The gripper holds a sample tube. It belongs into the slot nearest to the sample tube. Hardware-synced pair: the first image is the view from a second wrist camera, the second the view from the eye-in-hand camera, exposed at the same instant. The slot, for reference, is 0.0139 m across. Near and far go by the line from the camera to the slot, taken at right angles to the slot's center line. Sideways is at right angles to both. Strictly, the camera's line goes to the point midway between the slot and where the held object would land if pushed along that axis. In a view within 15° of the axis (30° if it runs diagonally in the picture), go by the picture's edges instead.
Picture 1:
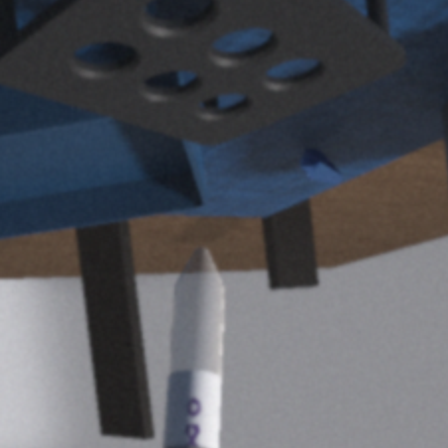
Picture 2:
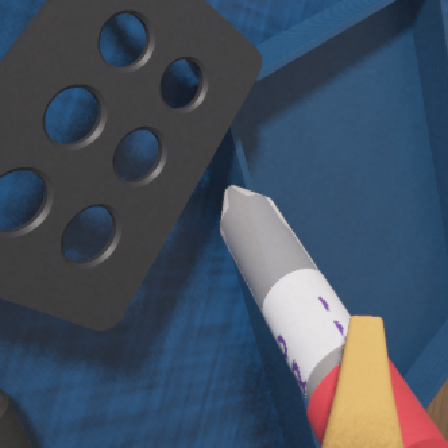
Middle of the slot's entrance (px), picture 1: [170, 87]
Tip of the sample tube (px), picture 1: [201, 250]
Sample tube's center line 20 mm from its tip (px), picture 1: [197, 324]
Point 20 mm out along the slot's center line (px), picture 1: [180, 168]
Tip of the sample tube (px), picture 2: [231, 191]
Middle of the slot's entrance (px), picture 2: [141, 156]
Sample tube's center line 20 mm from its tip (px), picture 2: [265, 248]
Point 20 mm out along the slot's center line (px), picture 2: [186, 174]
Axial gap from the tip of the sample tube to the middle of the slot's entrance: 41 mm
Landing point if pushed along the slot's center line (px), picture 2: [128, 151]
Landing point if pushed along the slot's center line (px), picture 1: [181, 79]
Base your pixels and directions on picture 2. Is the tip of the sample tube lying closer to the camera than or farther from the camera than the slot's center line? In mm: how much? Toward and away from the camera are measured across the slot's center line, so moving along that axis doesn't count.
4 mm closer
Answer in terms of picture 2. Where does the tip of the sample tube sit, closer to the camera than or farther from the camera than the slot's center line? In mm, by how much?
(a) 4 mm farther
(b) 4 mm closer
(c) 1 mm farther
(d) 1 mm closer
b
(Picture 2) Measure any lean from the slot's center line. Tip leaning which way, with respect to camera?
Away from the camera.
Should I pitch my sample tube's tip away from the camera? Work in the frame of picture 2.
No.
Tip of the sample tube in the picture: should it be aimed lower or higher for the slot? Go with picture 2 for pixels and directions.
lower
